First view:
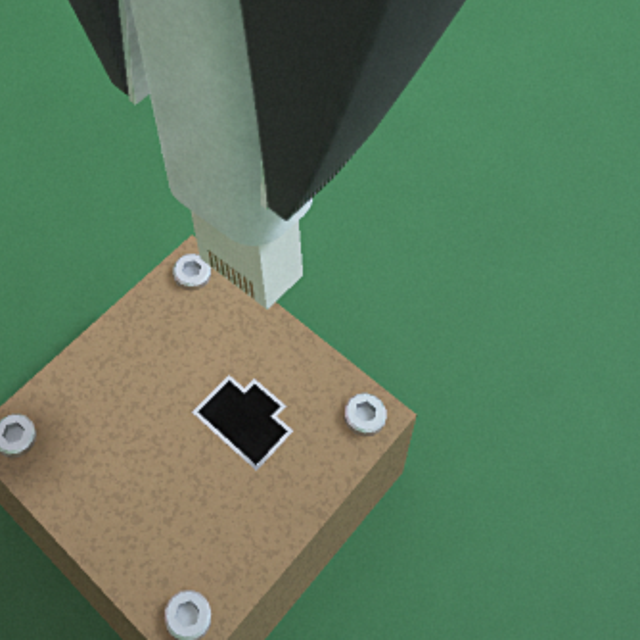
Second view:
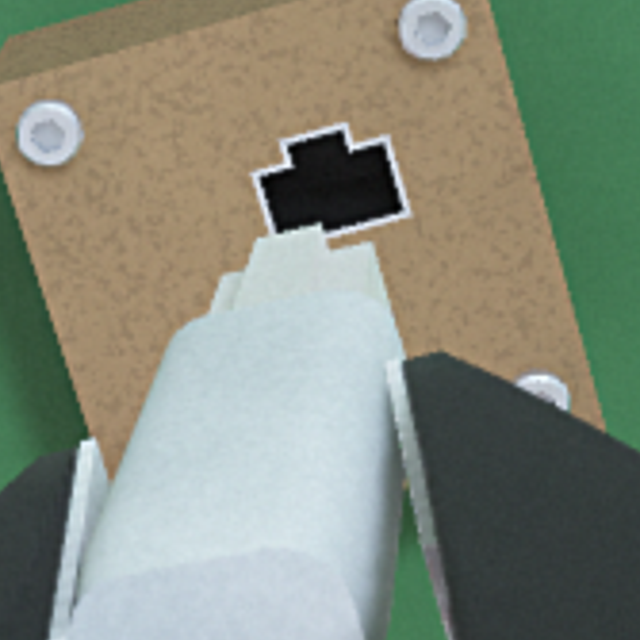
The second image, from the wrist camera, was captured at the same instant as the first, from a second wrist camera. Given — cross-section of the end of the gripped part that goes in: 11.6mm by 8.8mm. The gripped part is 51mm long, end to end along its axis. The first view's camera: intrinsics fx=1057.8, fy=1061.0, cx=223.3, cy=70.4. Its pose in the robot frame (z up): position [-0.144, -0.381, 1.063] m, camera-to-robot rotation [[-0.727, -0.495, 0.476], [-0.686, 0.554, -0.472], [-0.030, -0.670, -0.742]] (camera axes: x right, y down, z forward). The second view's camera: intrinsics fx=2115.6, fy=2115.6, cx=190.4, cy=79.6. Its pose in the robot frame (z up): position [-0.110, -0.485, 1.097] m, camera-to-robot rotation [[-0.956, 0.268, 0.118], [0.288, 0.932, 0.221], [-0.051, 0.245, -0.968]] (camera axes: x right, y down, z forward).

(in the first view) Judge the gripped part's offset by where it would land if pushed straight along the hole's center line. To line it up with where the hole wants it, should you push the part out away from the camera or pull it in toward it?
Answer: Pull in
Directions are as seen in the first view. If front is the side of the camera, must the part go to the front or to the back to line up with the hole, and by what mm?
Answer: To the front, 3.6 mm.
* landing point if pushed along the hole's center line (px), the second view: (307,158)
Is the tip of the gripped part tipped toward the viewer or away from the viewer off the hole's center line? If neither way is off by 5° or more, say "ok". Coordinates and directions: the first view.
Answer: ok
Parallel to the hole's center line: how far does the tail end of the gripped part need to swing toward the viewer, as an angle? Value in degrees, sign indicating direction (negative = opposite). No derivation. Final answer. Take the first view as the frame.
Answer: 4
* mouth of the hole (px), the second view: (331,194)
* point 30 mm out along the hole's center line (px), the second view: (336,307)
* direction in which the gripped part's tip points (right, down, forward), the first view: [0.10, 0.72, 0.69]
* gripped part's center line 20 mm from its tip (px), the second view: (280,409)
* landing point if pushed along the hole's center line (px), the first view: (253,398)
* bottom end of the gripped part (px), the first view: (251,267)
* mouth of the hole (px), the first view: (242,421)
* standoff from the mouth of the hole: 37.1 mm
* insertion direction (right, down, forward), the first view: [0.03, 0.67, 0.74]
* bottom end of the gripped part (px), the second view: (308,297)
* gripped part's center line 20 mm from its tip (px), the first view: (236,163)
